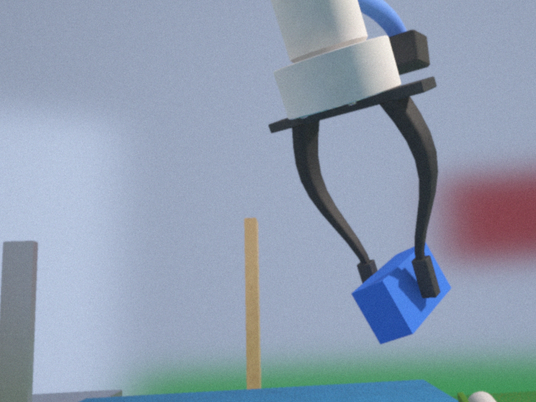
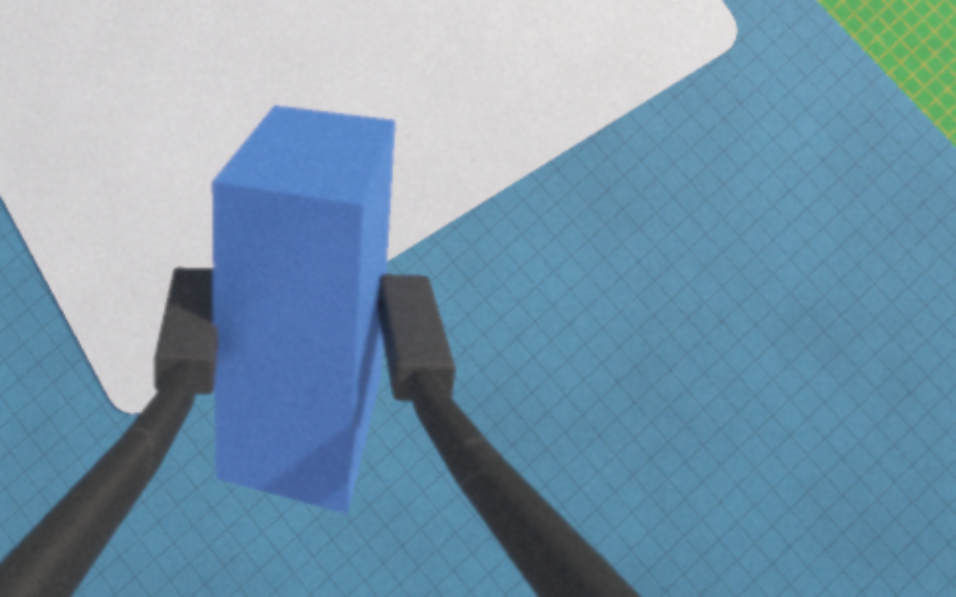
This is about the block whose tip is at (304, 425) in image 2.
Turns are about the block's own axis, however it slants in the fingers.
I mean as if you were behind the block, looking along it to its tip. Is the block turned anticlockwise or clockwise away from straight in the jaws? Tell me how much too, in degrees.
16.4° clockwise
